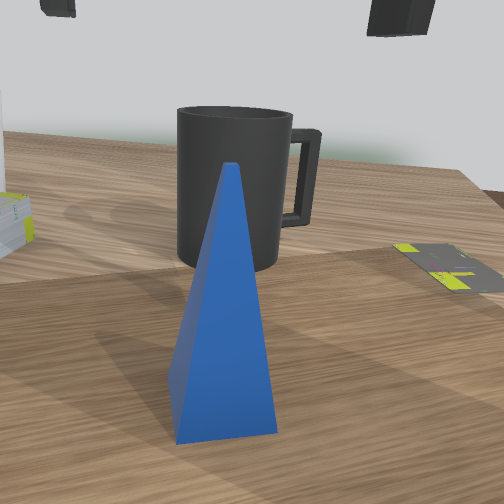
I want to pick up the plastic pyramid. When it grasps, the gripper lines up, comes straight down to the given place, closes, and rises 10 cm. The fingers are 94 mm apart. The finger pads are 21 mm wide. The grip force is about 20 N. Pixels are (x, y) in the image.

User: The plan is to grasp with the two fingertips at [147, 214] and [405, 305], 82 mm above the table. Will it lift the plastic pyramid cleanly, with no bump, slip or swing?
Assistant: No.
